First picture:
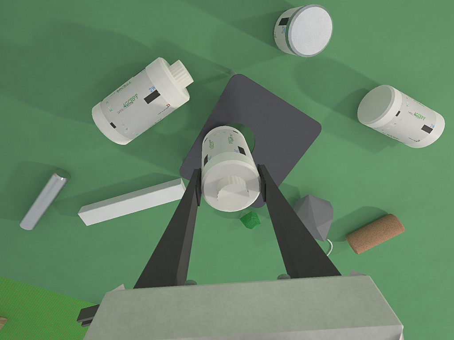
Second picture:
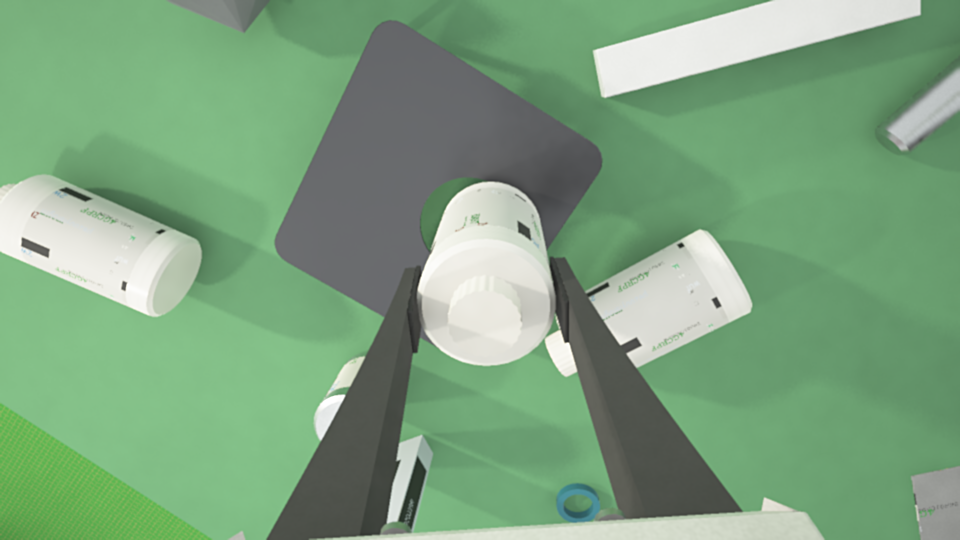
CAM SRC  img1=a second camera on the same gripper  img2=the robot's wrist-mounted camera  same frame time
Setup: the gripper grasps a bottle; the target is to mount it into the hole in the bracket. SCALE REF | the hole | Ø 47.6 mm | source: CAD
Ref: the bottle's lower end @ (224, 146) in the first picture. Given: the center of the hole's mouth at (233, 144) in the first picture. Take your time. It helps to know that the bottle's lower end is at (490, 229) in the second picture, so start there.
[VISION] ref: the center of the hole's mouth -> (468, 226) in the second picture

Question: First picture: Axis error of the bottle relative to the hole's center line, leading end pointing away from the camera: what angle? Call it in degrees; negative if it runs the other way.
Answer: +3
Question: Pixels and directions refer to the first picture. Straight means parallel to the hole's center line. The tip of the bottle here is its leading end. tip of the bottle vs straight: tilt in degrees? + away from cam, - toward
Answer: +3°
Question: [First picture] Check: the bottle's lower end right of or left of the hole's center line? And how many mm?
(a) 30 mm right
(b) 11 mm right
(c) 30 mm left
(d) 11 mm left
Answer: d
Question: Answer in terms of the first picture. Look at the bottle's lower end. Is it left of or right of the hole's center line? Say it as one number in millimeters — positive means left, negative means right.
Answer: +11
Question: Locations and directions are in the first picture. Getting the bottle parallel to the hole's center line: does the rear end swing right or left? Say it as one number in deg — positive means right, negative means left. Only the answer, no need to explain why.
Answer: +2
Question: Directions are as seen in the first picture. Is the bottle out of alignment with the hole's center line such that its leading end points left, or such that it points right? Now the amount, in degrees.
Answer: Right, 2 degrees
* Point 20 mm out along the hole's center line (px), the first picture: (236, 151)
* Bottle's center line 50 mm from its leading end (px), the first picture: (227, 167)
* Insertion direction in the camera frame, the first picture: [-0.12, -0.49, 0.86]
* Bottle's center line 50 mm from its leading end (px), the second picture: (488, 268)
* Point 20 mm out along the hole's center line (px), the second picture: (464, 238)
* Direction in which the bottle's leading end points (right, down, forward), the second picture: [0.04, -0.37, 0.93]
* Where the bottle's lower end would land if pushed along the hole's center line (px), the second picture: (491, 227)
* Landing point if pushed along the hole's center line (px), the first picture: (223, 144)
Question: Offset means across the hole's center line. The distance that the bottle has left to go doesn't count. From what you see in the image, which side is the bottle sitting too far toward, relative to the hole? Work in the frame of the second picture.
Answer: The right
